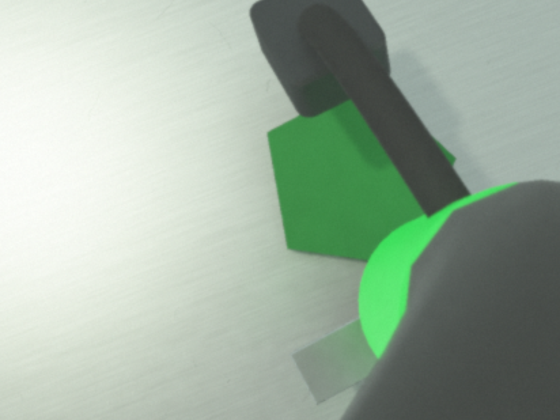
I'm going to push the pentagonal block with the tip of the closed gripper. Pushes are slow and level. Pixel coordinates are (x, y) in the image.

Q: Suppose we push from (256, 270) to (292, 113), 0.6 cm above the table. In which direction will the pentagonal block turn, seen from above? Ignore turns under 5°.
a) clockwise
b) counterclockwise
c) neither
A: a
